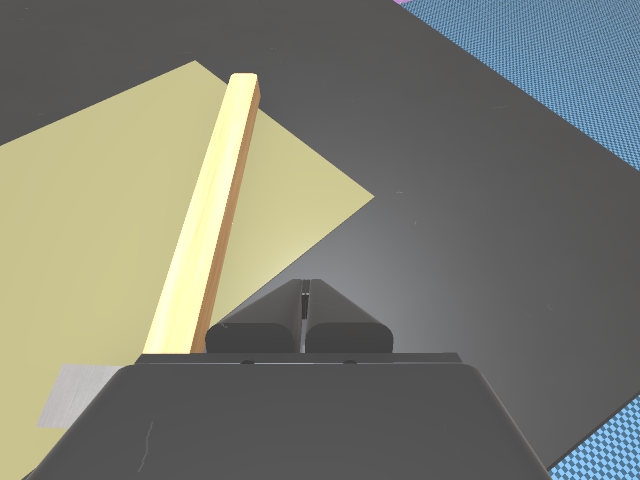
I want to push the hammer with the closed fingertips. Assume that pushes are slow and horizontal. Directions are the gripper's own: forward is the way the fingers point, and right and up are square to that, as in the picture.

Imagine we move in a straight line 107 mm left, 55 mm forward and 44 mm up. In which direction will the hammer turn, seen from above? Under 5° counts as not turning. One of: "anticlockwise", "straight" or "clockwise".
anticlockwise

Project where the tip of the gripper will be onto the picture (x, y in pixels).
[147, 192]
